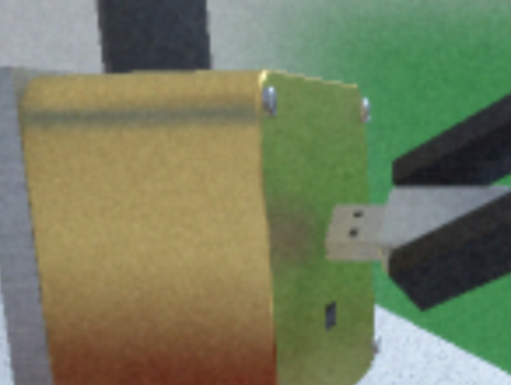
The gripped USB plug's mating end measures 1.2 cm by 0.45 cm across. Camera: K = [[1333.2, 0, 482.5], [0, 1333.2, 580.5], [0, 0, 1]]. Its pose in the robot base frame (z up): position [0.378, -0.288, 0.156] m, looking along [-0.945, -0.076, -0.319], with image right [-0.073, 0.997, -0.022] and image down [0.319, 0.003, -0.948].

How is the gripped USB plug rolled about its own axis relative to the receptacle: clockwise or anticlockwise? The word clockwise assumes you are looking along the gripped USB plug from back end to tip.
anticlockwise

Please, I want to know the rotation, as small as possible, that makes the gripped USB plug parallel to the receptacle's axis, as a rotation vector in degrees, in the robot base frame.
[0, 0, 7]

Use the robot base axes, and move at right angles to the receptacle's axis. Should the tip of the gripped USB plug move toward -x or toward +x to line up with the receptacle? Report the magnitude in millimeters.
Can't tell exactly from this view: probably between 13.0 mm -x and 1.0 mm +x. A closer look or another angle would help.

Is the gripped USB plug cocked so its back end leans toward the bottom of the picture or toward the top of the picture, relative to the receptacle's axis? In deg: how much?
down, 0.7°

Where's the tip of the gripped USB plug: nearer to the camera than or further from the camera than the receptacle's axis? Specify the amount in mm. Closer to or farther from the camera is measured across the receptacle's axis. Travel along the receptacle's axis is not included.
Hard to tell from this view: somewhere between 10.0 mm nearer and 7.0 mm further. I'd look again from closer, or from another side.

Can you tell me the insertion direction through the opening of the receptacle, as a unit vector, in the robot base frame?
[0.00, -1.00, 0.00]
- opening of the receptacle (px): (330,315)
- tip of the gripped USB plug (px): (331,232)
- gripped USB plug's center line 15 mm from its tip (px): (402,231)
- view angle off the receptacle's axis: 79.3°
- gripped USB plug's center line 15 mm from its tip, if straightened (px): (404,230)
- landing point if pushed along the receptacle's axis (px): (322,232)
